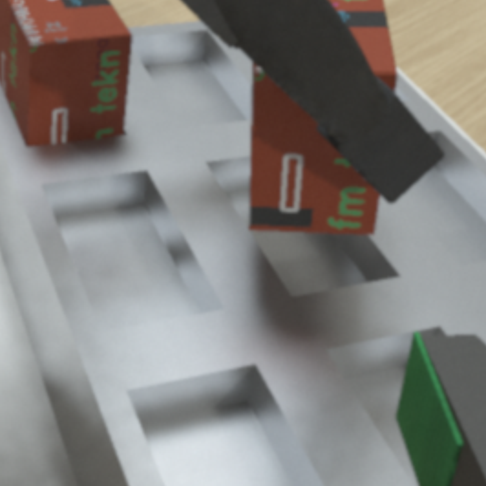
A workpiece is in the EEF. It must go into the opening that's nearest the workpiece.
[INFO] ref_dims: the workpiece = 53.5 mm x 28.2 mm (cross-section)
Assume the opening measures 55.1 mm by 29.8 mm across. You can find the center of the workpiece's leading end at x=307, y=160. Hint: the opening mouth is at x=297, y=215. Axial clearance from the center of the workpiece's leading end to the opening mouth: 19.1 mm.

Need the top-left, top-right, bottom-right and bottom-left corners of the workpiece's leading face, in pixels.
x=252, y=98, x=355, y=100, x=371, y=235, x=250, y=230

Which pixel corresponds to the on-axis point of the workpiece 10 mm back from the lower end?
x=309, y=128

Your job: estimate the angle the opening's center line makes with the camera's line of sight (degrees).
53

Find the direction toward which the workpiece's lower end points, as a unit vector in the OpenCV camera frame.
[0.05, 0.78, 0.62]

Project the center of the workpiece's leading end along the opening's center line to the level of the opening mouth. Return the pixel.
x=293, y=219

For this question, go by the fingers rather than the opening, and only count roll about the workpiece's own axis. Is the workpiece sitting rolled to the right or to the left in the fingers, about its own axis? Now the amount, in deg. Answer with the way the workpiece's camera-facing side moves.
30° left

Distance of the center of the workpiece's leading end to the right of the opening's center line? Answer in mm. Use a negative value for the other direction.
-1

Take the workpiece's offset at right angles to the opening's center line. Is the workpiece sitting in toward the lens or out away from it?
in

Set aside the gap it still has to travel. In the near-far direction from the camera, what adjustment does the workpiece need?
Move it farther from the camera.

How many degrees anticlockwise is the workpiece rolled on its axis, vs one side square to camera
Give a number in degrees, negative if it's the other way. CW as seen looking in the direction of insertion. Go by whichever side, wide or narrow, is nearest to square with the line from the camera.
+5

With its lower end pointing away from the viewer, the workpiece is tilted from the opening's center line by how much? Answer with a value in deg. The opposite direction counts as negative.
+5

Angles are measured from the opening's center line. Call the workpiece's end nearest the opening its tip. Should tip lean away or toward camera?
toward

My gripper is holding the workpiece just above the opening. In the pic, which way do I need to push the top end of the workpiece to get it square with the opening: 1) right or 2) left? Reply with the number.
1

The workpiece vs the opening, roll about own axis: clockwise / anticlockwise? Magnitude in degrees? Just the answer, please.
24° clockwise

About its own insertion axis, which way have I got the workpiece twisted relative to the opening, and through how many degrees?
Clockwise, through 24 degrees.
